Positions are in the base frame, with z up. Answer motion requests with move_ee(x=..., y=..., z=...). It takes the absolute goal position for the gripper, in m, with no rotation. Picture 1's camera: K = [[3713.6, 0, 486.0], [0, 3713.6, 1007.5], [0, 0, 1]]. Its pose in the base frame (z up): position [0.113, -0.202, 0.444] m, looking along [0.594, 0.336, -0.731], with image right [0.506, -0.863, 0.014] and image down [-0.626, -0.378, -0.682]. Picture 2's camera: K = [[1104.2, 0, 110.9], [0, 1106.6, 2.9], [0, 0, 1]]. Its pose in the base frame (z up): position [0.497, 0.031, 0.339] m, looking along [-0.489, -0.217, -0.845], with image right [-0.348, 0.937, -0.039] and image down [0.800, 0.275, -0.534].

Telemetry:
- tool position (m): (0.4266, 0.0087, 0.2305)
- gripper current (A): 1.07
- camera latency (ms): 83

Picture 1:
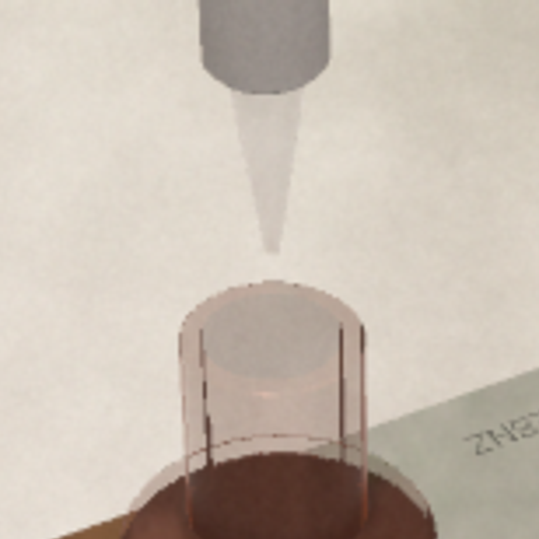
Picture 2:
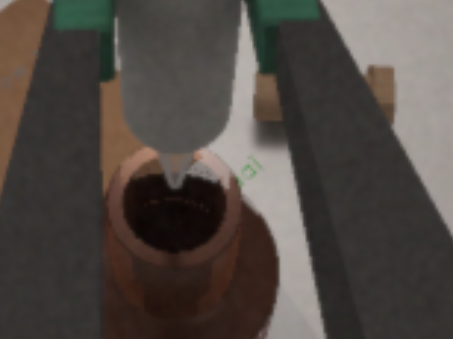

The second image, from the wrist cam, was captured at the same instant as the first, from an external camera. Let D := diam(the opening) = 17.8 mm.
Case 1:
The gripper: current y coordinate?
0.0087
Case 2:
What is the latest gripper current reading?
1.07 A
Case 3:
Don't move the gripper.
move_ee(x=0.4266, y=0.0087, z=0.2305)
